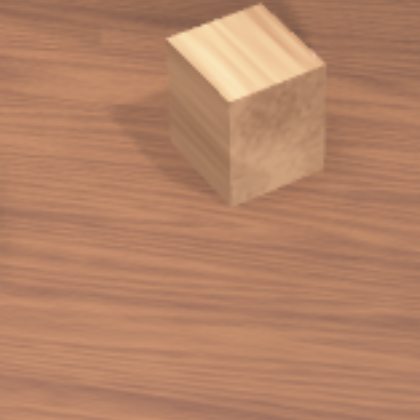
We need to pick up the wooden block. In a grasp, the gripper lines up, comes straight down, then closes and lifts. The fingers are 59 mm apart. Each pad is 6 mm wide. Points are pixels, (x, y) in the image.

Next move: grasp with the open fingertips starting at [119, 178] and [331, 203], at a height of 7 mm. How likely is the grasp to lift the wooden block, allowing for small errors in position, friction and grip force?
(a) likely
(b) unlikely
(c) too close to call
b
